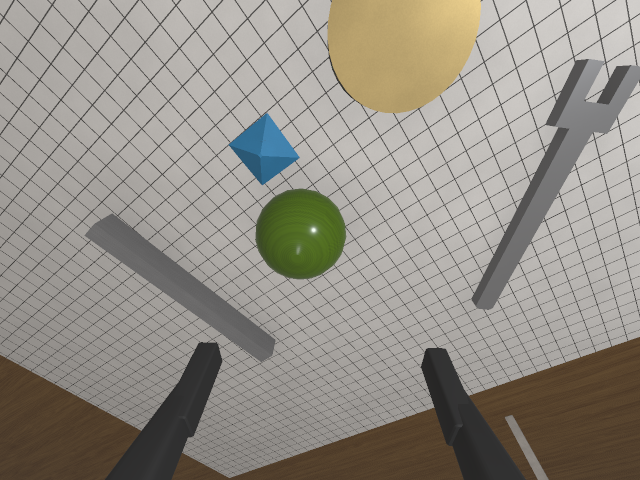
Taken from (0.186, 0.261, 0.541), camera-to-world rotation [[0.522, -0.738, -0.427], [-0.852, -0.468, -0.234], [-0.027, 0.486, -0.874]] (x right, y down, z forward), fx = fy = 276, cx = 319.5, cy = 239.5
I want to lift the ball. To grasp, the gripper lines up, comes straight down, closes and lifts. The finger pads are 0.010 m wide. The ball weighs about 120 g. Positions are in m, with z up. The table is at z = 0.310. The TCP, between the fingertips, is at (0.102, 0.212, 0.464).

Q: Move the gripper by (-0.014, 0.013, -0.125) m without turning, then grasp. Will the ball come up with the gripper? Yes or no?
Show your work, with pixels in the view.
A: Open fingertips: (251, 228) and (353, 230)
Their height above the table: 0.028 m
Way in: clear.
The fingers overlap it by 0.043 m from their tips.
Width at the pads: 0.071 m
Once gripped, the pads press on it head-on.
Weight: about 120 g
Center of mass: (301, 234), 0.003 m horizontally from the middle of where it's gripped
The pads can hold that.
Answer: Yes

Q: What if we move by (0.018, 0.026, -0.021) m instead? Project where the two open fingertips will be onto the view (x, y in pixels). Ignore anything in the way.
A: (196, 266) and (389, 270)

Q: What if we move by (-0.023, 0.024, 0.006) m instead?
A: (142, 373) and (345, 379)

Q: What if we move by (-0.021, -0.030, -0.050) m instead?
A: (279, 321) and (413, 325)

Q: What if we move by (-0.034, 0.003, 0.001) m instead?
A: (187, 393) and (367, 398)

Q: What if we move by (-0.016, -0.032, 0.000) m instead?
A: (271, 397) and (451, 402)

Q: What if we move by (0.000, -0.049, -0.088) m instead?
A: (323, 276) and (438, 279)

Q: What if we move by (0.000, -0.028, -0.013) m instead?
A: (284, 350) and (460, 355)
